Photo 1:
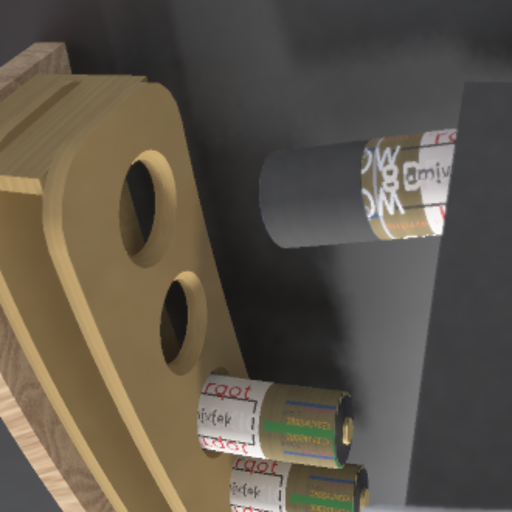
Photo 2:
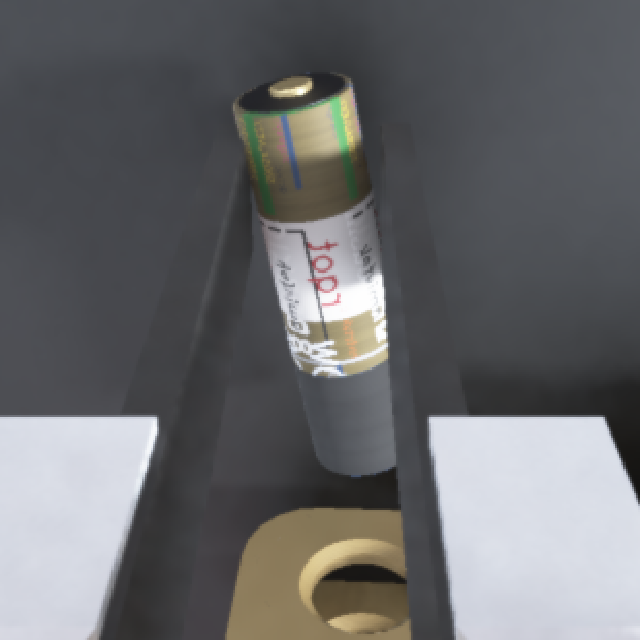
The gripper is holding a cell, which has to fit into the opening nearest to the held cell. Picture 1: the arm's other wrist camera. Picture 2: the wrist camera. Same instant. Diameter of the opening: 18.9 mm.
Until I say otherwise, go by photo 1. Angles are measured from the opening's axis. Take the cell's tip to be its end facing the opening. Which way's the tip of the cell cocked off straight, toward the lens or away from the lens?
Away
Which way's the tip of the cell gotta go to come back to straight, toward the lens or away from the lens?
Toward
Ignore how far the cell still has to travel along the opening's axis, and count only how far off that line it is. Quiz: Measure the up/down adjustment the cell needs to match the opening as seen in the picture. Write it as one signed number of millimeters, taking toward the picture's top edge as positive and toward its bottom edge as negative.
-3.8 mm
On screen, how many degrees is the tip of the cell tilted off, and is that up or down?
8°, down
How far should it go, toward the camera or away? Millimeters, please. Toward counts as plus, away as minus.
+5.7 mm
